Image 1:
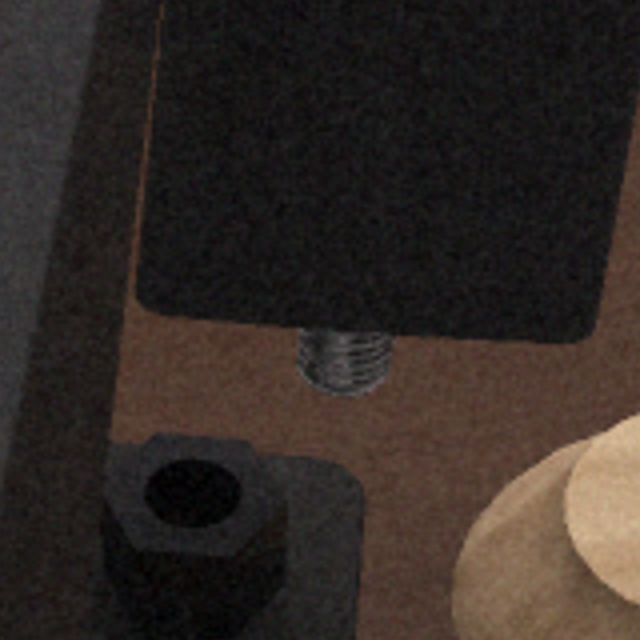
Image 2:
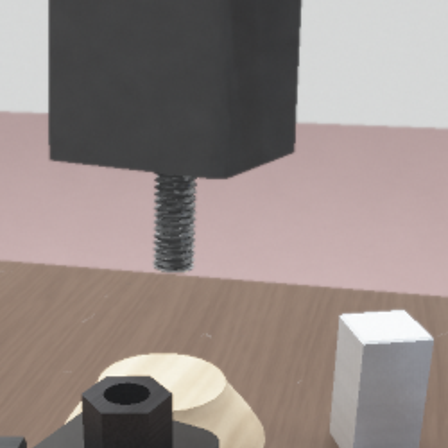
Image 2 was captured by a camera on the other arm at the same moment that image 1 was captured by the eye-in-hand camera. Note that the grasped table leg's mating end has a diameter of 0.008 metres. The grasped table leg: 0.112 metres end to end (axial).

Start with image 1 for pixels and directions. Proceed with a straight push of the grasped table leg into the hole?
No. Tilt the grasped table leg's upper end 4 deg left, pivoting on its leading end. Shift the grasped table leg 13 mm left and 4 mm away from the camera. Then guide it straight in.
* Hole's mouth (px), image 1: (192, 493)
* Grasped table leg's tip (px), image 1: (342, 367)
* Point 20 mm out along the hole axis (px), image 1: (192, 345)
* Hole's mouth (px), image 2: (126, 393)
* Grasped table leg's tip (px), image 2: (173, 267)
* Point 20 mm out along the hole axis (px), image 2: (123, 294)
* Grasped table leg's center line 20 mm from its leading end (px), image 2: (176, 160)
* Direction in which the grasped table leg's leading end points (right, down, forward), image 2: [-0.02, 0.92, 0.40]
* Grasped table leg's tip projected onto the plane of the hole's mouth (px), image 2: (174, 370)
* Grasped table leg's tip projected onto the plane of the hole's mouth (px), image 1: (333, 526)
